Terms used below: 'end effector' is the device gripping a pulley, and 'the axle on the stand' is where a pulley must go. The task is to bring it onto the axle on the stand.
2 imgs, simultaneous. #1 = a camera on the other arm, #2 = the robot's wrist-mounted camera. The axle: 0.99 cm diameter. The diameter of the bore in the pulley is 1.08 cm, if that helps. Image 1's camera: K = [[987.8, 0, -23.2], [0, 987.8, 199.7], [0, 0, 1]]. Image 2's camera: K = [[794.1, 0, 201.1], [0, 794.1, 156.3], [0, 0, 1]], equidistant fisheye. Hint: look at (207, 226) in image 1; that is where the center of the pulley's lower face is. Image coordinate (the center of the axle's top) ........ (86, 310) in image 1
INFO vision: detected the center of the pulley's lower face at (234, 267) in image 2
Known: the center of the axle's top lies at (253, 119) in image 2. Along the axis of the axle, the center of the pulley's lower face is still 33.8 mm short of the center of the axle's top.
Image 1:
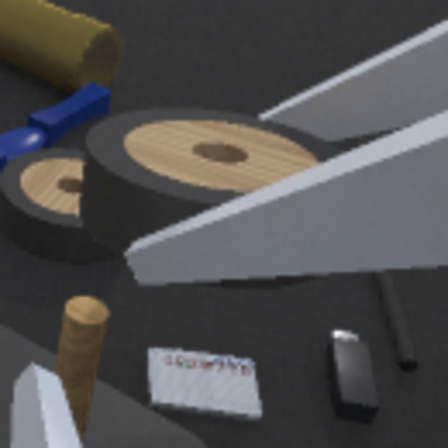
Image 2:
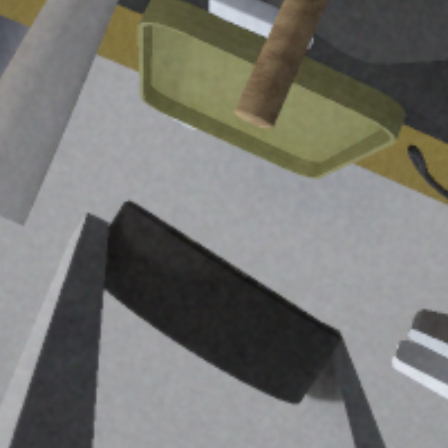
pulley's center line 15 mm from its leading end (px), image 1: (219, 156)
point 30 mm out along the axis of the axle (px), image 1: (106, 200)
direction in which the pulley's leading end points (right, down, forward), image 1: [-0.06, 0.91, 0.41]
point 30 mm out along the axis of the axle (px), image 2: (201, 237)
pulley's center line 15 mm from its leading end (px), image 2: (194, 329)
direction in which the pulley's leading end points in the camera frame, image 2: [0.54, -0.84, 0.08]
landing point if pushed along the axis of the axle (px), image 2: (300, 117)
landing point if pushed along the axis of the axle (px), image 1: (175, 353)
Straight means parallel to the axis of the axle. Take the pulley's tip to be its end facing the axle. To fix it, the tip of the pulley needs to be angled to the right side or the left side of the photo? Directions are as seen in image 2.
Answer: It needs to be angled to the left side.
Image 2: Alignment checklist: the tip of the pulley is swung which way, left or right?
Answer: right
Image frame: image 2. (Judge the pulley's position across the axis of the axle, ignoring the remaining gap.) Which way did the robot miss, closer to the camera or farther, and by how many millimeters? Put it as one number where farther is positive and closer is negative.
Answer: -20 mm
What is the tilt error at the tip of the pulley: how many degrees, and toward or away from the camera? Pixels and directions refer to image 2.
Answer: 3° toward the camera
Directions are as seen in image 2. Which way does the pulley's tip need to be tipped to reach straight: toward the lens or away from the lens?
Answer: Away from the lens, by 3°.
